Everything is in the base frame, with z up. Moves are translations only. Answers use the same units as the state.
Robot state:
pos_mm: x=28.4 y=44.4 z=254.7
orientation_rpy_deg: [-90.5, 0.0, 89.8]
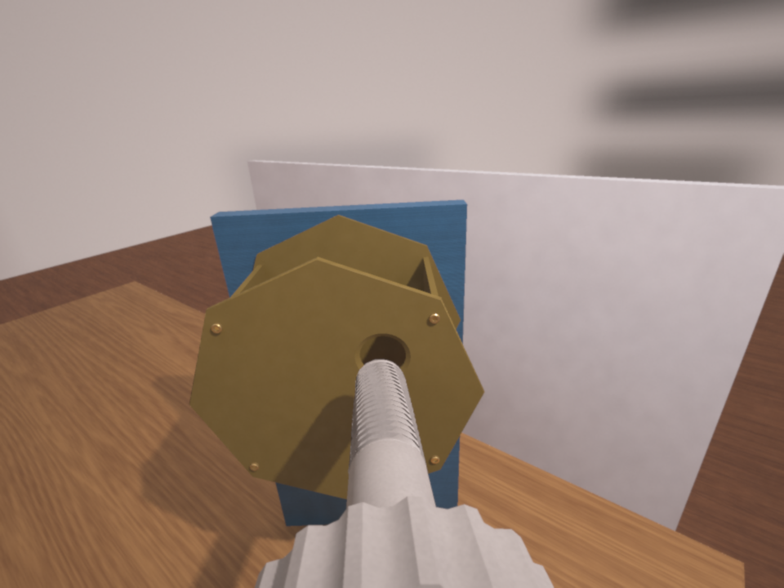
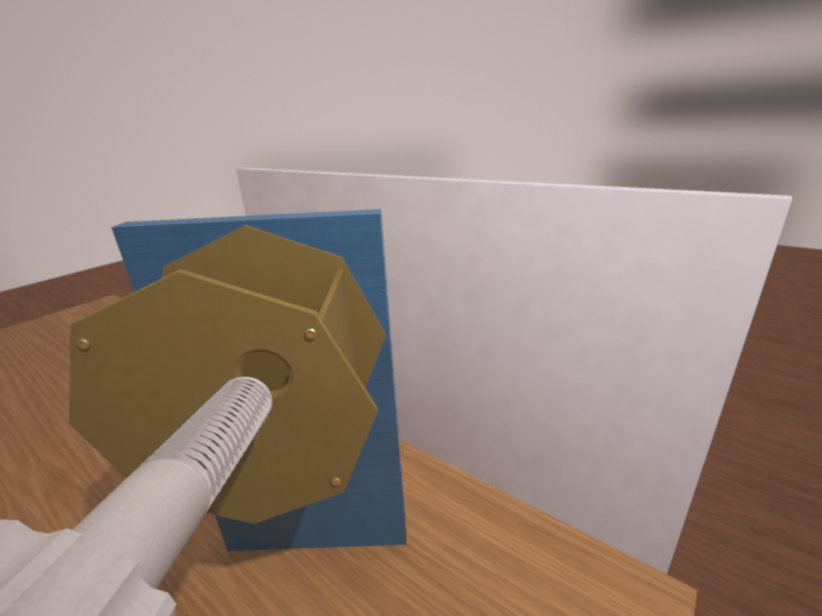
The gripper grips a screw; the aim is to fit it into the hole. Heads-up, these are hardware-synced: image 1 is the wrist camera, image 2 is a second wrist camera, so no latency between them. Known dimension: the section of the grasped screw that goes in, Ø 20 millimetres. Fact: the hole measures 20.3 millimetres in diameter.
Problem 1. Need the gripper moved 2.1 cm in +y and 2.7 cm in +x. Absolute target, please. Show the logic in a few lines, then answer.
Now at x=28.4 y=44.4 z=254.7
Move by x=27.0 y=21.0 z=0.0
x: 28.4 + 27.0 = 55.4
y: 44.4 + 21.0 = 65.4
z: 254.7 + 0.0 = 254.7
Answer: x=55.4 y=65.4 z=254.7
